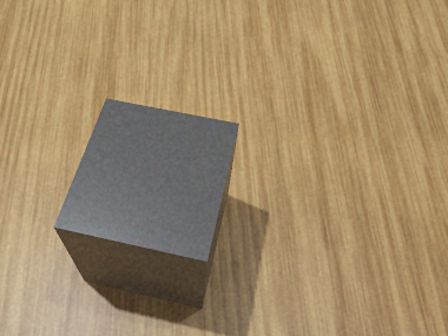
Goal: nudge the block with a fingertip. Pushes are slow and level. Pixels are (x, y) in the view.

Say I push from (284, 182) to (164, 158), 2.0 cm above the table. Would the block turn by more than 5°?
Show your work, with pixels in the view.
In the view, it goes mostly left.
The center of mass is at (156, 208). Projected to the push's height, it's at (157, 215).
The push's line passes above the center of mass.
Pushing left, above the center of mass, turns it counterclockwise.
Answer: Yes
